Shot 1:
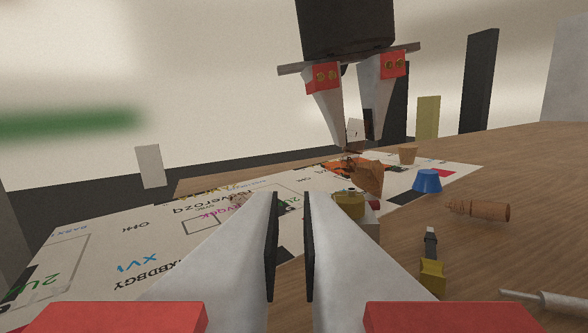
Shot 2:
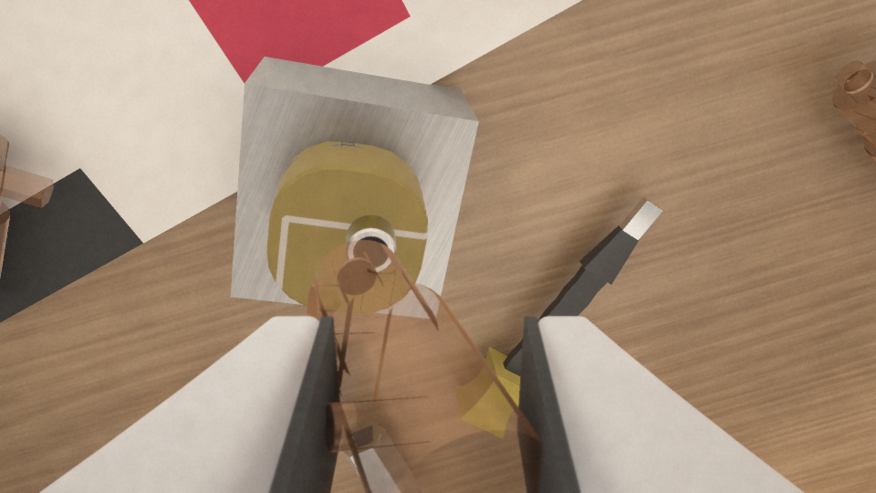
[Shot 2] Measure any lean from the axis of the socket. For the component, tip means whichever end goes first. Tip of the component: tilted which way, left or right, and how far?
14° to the left
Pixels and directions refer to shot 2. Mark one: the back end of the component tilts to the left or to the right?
right
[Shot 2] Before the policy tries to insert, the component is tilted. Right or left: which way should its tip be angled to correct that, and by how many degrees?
Right, 14 degrees
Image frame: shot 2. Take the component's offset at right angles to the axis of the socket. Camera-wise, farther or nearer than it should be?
Nearer
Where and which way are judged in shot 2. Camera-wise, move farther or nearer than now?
Farther
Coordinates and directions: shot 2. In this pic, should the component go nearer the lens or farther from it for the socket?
Farther
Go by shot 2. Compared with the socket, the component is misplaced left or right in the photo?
Left
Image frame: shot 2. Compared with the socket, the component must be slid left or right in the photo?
Right
